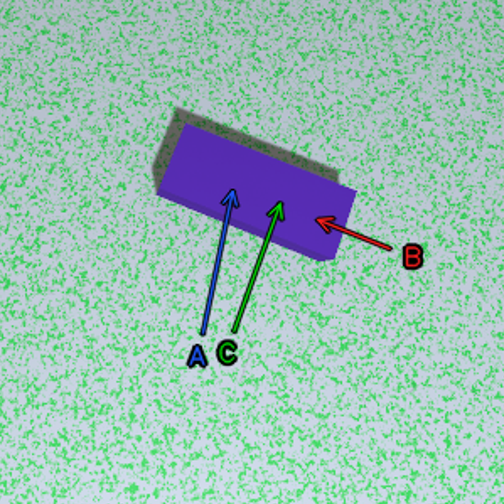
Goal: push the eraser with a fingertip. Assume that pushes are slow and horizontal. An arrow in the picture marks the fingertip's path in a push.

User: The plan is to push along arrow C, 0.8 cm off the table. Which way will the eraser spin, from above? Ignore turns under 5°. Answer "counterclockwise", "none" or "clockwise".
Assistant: counterclockwise
